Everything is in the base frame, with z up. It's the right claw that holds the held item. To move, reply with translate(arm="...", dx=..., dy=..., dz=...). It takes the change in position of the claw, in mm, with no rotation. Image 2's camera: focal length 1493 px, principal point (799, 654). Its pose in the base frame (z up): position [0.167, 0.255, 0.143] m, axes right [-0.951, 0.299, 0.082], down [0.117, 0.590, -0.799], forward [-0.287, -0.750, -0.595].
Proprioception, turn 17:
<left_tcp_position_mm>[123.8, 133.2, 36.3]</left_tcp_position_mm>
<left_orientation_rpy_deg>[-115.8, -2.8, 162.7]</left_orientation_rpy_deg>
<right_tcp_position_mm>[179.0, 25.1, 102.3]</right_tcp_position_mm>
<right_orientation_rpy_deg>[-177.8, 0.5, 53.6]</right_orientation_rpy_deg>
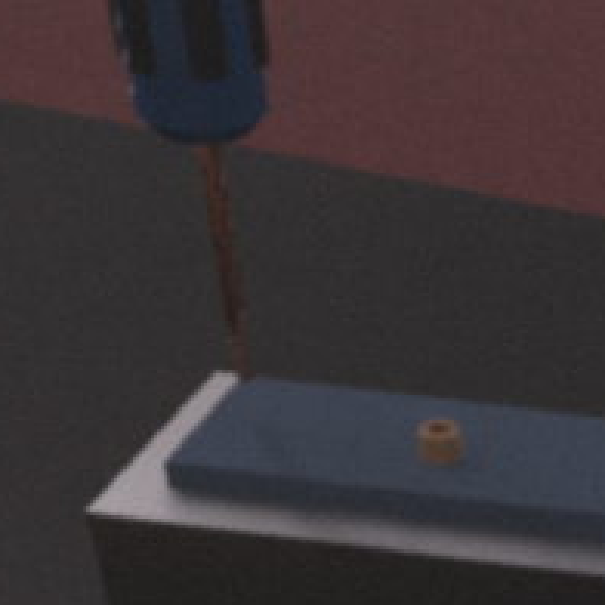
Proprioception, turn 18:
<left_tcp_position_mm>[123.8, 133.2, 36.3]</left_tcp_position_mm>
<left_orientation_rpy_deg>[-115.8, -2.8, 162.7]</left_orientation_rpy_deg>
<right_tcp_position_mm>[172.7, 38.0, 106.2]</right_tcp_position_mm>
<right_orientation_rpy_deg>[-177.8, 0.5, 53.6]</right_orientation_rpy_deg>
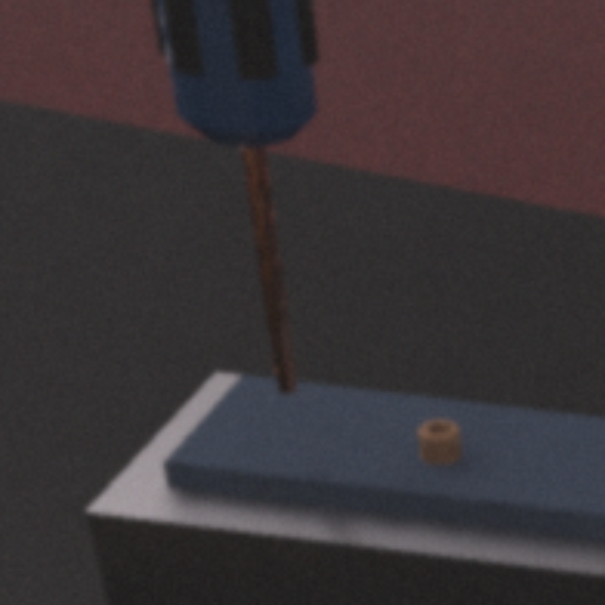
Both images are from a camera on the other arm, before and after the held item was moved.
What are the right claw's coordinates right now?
[172.7, 38.0, 106.2]
